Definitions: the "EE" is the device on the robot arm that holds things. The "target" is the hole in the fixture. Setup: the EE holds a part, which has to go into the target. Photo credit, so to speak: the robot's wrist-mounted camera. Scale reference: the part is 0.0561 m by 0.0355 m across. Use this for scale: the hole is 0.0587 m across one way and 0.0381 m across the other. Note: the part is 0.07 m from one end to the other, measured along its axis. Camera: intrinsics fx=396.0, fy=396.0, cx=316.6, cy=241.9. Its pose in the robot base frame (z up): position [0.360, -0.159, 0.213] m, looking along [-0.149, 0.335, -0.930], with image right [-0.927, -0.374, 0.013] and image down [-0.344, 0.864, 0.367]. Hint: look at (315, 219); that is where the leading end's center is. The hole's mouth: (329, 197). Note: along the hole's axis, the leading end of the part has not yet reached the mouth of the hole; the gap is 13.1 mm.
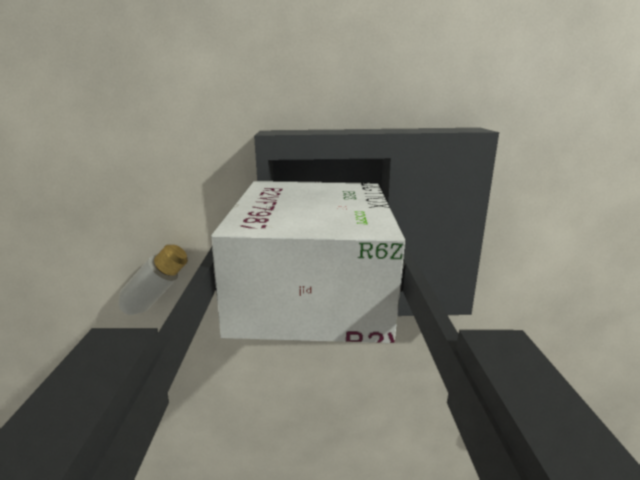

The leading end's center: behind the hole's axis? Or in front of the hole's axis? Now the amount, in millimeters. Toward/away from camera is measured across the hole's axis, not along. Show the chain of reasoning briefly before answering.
Leading end at (315, 219), hole at (329, 197)
Gap along the axis ≈ 13.1 mm
Pushed straight in, it lands at (314, 211)
Its miss has a component of 12.3 px away from the viewer
Scale that way ≈ 1.94 px/mm
Offset = 12.3 / 1.94 = 6.3 mm
Final answer: 6.3 mm behind

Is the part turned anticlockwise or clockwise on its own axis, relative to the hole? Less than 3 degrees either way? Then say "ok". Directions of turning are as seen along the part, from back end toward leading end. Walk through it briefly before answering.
Across its leading end, its midline runs from (255, 218) to (375, 221)
Matched to the hole, that would run from (255, 219) to (375, 219)
So it's rolled about 1° clockwise
Final answer: ok

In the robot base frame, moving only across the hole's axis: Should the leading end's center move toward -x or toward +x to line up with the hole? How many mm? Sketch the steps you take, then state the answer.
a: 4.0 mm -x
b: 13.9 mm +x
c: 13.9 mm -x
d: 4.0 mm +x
Move to the right ≈ 7.8 mm, along [-0.89, -0.46, 0.00]
Move away from the viewer ≈ -6.3 mm, along [-0.46, 0.89, 0.00]
x: 7.8 × -0.89 + -6.3 × -0.46 = -4.0 mm
Final answer: a

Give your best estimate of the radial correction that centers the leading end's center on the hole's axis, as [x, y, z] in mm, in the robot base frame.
[-4.1, -9.2, 0.0]

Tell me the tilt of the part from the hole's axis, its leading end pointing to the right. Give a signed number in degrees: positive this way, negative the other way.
2

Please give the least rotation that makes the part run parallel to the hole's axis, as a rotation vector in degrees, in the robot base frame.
[1, -2, 0]

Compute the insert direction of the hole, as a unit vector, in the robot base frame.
[0.00, 0.00, -1.00]

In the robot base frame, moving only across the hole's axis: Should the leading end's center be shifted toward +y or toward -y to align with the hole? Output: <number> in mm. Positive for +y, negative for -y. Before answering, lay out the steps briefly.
Move to the right ≈ 7.8 mm, along [-0.89, -0.46, 0.00]
Move away from the viewer ≈ -6.3 mm, along [-0.46, 0.89, 0.00]
y: 7.8 × -0.46 + -6.3 × 0.89 = -9.2 mm
Final answer: -9.2

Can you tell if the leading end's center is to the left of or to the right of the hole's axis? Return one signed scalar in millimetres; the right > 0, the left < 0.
-7.8

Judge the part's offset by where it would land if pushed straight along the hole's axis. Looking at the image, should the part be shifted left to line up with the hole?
No
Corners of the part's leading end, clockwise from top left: (254, 181), (377, 183), (372, 255), (257, 252)
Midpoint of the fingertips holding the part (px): (310, 253)
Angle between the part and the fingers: 2 degrees
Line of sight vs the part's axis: 18 degrees
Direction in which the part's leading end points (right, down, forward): [0.03, -0.37, 0.93]
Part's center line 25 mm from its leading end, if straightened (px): (315, 238)
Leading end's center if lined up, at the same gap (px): (330, 205)
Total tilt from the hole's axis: 2 degrees
